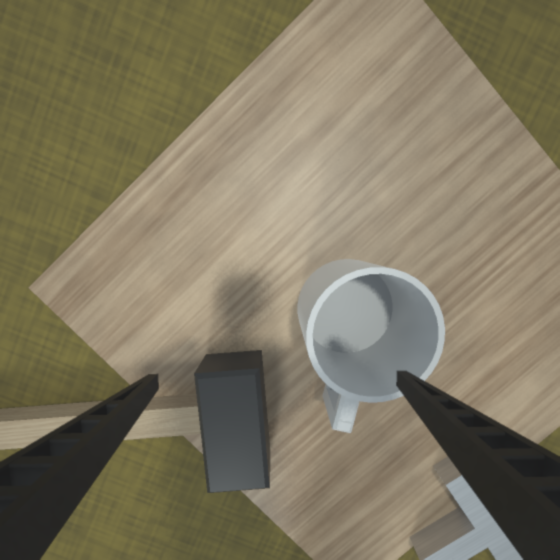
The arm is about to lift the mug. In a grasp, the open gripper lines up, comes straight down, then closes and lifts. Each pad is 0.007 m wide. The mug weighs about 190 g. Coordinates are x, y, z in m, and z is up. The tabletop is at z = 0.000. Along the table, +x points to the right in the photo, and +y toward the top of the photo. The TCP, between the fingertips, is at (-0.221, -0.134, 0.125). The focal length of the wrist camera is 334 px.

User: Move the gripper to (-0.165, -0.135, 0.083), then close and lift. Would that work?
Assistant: No.

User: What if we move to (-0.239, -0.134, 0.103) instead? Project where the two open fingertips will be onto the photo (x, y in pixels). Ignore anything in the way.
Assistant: (138, 362) and (344, 359)

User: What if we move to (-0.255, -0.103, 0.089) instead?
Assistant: (113, 295) and (309, 293)

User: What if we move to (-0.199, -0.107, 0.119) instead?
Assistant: (213, 316) and (445, 313)

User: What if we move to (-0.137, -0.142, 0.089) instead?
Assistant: (341, 368) and (528, 366)
